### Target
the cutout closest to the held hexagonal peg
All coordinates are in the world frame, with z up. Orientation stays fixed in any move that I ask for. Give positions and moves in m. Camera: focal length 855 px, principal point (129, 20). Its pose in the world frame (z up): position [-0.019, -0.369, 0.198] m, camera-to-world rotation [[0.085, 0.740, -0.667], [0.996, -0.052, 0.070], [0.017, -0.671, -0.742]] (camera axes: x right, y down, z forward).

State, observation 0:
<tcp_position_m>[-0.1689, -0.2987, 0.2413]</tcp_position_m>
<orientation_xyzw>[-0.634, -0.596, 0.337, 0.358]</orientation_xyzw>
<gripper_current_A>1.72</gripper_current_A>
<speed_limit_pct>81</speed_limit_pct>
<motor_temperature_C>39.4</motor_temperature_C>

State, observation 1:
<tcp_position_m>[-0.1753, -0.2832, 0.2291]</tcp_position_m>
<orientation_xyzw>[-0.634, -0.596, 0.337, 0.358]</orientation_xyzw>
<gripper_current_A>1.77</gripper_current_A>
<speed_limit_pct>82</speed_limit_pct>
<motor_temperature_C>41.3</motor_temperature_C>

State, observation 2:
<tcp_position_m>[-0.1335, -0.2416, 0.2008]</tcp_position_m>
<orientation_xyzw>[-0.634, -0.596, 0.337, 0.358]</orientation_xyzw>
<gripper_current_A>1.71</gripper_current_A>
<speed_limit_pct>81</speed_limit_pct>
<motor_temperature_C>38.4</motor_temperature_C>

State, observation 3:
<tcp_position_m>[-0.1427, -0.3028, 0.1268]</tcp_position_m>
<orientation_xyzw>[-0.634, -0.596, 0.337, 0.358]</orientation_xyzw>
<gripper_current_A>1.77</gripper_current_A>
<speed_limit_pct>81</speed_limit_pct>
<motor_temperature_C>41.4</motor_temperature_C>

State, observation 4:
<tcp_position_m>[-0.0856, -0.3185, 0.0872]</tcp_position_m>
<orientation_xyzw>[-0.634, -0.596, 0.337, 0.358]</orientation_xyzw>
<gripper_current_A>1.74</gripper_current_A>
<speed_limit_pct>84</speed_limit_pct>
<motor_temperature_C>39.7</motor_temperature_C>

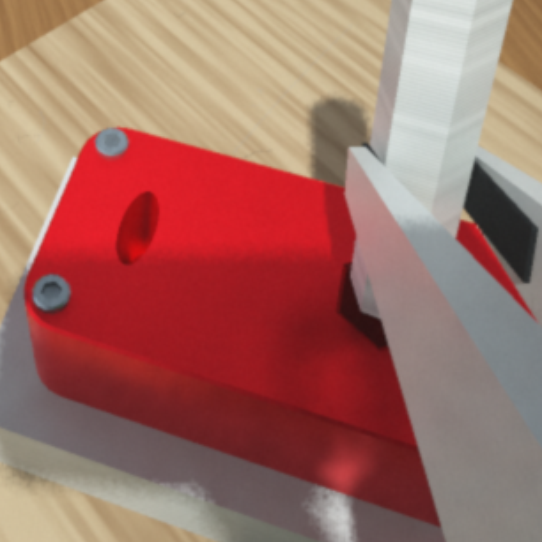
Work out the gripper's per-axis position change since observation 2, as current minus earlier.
[0.0479, -0.0769, -0.1136]
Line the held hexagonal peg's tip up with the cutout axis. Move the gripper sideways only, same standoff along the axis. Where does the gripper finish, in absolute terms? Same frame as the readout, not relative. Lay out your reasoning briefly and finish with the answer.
Now at [-0.0856, -0.3185, 0.0872]
Move by [-0.0004, -0.0002, 0.0000]
x: -0.0856 - 0.0004 = -0.0860
y: -0.3185 - 0.0002 = -0.3187
z: 0.0872 + 0.0000 = 0.0872
Answer: [-0.0860, -0.3187, 0.0872]
